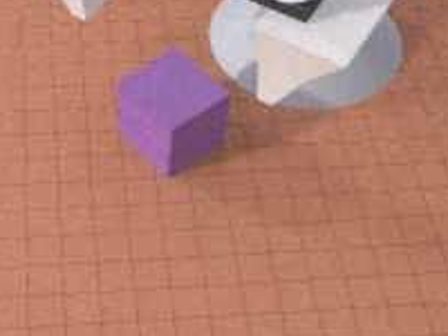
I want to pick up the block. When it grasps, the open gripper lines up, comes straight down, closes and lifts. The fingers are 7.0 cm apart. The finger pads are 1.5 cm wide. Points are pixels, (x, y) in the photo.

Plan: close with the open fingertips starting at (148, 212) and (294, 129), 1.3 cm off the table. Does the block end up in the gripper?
No
